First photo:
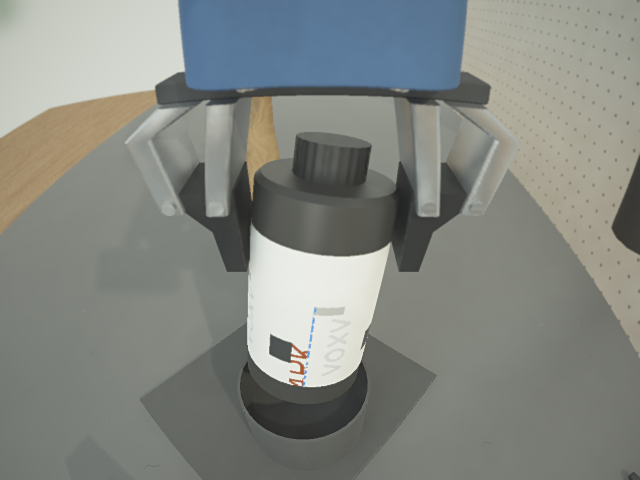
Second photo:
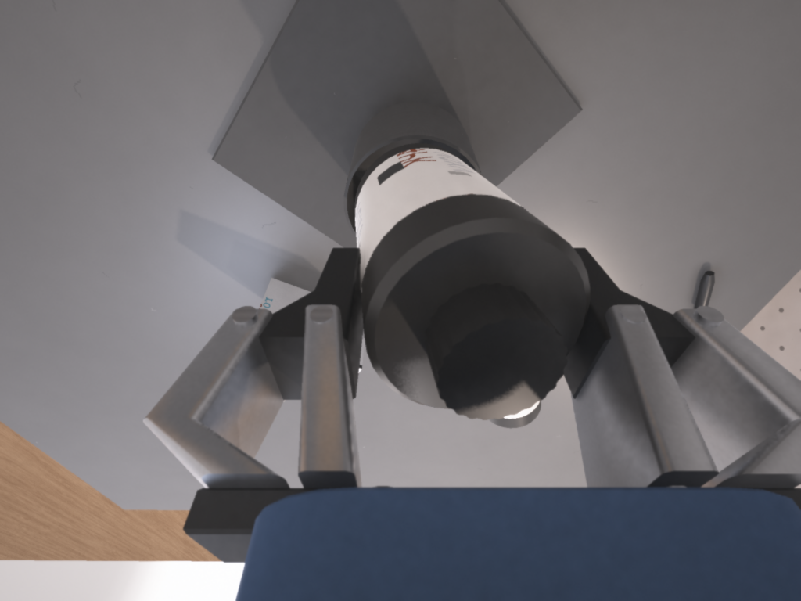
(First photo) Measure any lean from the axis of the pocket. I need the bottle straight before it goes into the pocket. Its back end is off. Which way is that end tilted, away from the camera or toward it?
Away from the camera.
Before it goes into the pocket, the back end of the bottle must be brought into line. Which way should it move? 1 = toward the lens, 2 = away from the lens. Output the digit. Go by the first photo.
1
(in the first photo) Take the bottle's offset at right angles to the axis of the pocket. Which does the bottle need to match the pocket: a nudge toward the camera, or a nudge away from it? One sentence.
It needs a nudge toward the camera.
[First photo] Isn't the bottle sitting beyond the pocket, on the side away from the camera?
Yes
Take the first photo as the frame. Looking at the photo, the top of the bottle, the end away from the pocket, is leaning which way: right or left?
right
